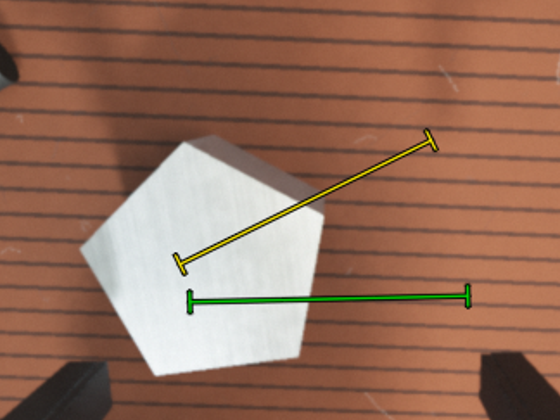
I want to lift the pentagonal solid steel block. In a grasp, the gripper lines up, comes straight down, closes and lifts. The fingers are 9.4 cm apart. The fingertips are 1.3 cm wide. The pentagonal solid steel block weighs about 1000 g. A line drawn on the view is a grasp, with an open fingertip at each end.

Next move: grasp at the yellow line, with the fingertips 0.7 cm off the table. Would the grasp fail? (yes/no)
yes
